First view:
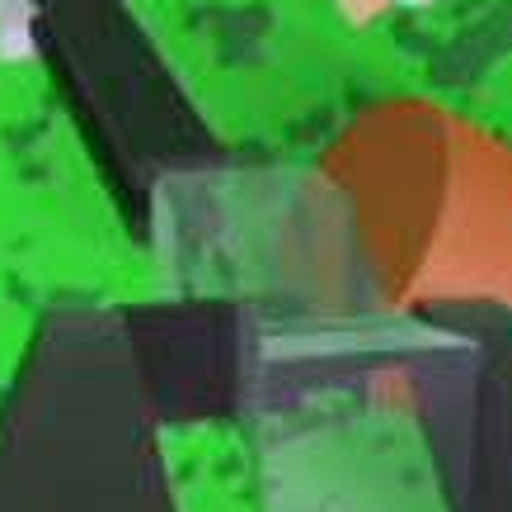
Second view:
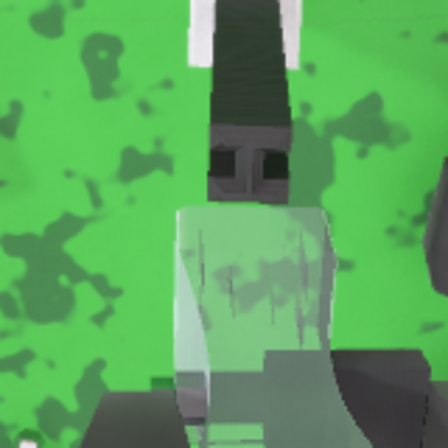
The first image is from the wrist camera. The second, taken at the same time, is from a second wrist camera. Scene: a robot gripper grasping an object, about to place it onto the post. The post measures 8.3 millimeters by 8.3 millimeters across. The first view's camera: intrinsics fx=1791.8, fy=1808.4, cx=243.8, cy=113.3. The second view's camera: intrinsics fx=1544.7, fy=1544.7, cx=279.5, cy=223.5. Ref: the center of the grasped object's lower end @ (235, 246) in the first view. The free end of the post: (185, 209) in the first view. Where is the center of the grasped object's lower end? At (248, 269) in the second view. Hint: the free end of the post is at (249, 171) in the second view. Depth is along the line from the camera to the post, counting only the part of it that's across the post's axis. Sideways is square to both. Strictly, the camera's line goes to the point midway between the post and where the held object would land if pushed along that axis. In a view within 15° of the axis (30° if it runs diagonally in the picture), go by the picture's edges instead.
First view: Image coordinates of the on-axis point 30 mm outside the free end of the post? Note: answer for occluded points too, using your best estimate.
(285, 380)
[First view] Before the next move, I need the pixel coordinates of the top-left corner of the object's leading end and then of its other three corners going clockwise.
(153, 170), (318, 162), (313, 319), (152, 330)
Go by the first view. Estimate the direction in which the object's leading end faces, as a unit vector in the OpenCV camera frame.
[-0.22, -0.27, 0.94]
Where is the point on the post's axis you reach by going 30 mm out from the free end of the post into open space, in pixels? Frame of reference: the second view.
(252, 300)
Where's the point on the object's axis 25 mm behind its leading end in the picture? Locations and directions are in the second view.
(269, 434)
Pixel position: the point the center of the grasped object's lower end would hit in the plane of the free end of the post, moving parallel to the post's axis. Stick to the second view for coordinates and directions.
(247, 206)
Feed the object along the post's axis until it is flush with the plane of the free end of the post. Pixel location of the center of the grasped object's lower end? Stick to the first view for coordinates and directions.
(187, 169)
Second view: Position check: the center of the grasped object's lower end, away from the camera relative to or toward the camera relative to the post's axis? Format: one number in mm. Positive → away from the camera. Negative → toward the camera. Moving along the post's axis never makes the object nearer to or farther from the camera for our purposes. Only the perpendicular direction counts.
3.8
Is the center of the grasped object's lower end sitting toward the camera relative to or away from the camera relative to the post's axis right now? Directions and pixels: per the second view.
Away
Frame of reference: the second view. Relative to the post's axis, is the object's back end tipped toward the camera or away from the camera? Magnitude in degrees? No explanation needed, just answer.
Away, 7°
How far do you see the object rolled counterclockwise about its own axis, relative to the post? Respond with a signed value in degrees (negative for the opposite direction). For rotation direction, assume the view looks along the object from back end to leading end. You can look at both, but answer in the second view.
0
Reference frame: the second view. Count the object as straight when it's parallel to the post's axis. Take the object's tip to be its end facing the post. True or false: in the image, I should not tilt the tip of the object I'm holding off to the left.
True
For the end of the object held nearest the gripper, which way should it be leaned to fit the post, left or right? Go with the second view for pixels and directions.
left
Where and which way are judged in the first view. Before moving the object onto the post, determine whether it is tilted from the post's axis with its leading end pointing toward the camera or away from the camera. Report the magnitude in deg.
Away, 7°
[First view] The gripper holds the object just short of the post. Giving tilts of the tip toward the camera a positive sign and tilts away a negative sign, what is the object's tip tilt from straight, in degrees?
-7°
